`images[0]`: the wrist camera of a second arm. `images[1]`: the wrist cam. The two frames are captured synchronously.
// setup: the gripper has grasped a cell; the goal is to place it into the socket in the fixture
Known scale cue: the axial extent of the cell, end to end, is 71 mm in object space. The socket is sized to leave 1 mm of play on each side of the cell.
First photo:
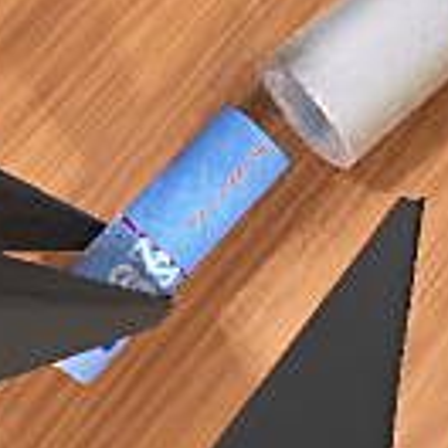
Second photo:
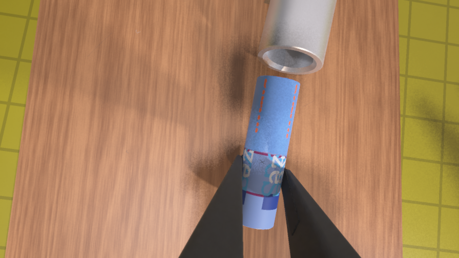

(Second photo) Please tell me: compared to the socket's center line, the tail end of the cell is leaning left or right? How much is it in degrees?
Right, 2°
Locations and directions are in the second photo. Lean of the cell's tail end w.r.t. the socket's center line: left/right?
Right
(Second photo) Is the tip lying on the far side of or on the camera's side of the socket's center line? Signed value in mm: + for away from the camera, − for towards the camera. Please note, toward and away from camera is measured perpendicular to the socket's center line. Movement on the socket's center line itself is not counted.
-2.6
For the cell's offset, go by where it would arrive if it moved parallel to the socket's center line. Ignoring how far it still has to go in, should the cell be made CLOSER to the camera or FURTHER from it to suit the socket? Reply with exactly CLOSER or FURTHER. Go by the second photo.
FURTHER
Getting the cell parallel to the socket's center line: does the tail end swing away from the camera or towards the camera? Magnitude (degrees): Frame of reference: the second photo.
Towards, 8°
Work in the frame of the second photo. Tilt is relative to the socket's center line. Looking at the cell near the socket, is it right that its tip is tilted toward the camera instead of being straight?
Yes
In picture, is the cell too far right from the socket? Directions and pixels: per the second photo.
No
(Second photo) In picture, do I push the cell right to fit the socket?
Yes
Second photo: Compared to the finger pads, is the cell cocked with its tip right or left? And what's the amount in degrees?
Left, 6°
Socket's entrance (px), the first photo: (303, 115)
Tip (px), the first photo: (256, 133)
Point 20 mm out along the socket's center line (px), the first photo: (240, 169)
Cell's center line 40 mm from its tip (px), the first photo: (139, 258)
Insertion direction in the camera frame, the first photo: [0.70, -0.62, 0.35]
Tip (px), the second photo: (278, 80)
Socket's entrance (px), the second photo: (288, 61)
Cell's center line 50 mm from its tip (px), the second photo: (259, 180)
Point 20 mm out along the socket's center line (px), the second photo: (280, 99)
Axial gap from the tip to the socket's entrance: 11.6 mm
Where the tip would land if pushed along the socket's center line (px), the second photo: (283, 58)
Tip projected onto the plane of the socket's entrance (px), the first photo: (292, 102)
